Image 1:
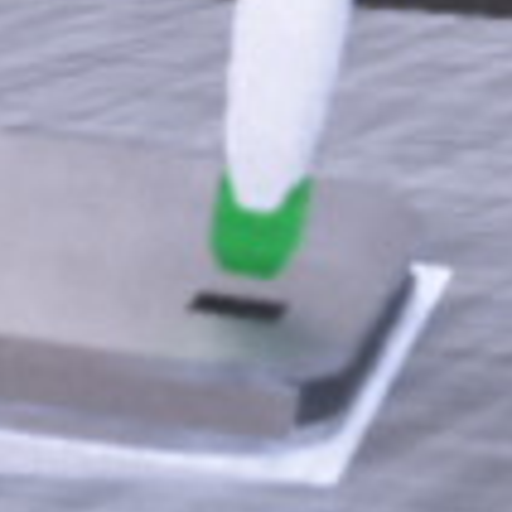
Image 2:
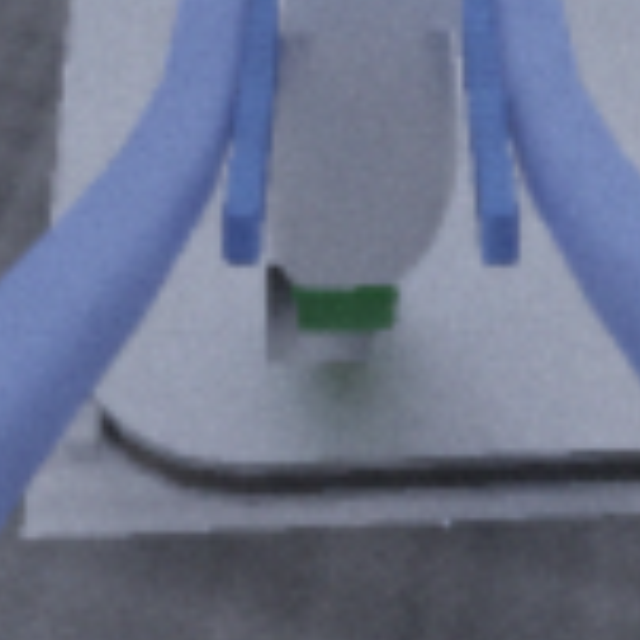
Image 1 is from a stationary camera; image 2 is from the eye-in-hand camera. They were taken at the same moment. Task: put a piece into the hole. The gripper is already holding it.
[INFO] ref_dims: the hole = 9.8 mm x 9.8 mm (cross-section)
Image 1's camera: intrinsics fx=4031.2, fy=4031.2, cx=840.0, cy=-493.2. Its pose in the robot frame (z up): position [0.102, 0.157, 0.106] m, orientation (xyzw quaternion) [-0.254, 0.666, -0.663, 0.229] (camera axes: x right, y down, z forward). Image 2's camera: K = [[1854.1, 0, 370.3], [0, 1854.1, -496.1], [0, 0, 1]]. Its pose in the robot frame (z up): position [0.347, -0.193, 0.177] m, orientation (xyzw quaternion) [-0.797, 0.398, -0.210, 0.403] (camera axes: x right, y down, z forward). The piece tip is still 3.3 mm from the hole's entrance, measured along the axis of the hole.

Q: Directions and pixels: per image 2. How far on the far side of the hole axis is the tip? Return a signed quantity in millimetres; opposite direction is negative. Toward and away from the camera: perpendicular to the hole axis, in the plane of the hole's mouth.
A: -0.4

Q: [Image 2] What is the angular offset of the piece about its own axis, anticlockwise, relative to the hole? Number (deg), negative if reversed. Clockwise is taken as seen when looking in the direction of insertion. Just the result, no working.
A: +0.2

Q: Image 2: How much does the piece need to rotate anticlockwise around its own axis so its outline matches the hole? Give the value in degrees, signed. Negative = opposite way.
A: -0.2

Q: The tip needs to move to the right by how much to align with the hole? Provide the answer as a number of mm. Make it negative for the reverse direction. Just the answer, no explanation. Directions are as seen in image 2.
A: -2.4

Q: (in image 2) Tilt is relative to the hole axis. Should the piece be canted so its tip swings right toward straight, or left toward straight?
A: Right

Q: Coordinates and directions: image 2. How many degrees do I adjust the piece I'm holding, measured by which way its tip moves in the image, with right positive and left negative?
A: 1.7°

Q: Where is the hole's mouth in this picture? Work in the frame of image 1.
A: [237, 307]

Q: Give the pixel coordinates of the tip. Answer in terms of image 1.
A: [250, 272]

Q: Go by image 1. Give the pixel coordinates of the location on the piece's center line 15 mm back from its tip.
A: [273, 134]

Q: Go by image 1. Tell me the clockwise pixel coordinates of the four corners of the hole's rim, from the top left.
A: [200, 290], [290, 303], [276, 323], [184, 310]

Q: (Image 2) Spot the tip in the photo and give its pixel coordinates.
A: [342, 299]

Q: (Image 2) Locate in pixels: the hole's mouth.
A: [317, 310]

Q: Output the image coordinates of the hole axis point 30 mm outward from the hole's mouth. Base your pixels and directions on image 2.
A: [316, 149]

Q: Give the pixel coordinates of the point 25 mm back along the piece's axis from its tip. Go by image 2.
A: [353, 171]

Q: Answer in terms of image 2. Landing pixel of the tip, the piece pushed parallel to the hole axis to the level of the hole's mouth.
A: [341, 315]

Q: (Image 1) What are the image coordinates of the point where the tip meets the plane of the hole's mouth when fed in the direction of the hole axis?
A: [246, 303]
